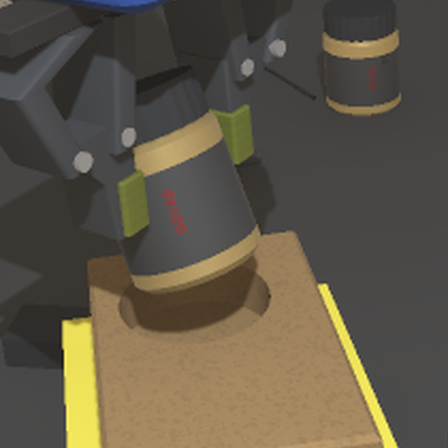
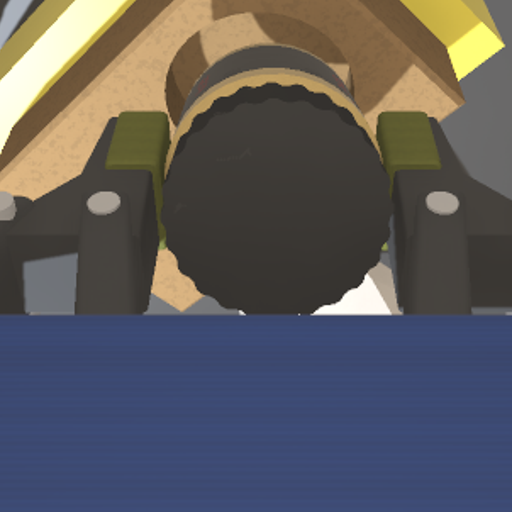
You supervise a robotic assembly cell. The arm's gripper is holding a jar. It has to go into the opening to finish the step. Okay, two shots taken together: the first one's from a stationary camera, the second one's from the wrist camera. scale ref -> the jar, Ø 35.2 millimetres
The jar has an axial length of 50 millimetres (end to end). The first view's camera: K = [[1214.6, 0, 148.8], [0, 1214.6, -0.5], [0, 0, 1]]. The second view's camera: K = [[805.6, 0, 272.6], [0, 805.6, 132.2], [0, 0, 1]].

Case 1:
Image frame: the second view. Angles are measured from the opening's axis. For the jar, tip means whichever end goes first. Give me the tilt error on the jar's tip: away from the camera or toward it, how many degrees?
Away from the camera, 21°
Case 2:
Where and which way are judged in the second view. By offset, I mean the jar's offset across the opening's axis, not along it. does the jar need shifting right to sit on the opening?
no
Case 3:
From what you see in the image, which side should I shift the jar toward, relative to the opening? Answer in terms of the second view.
The left
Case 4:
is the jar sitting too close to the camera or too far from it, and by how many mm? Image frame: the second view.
too far from the camera, 1 mm
